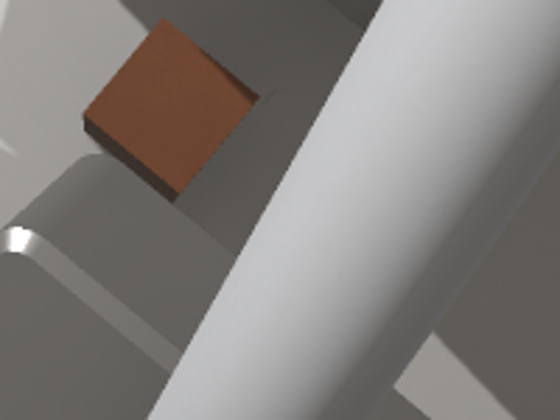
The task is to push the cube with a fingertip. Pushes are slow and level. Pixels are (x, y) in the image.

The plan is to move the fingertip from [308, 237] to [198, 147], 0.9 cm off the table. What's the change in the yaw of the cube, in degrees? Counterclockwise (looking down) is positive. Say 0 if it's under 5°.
0
